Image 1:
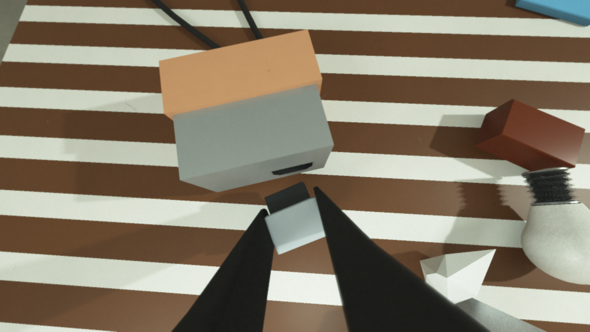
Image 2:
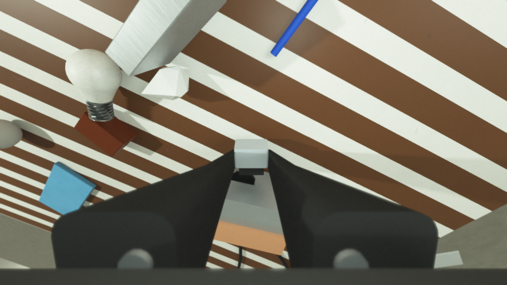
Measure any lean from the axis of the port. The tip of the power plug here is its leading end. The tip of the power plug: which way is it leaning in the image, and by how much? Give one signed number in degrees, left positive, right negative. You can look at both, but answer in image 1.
8°

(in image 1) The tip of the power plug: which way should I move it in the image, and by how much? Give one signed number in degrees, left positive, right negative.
-8°

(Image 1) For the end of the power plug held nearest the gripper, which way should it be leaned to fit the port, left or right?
left

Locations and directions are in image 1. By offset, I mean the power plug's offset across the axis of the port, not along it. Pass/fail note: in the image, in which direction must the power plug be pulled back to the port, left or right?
Right

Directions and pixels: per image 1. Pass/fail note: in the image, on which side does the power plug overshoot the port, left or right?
Left
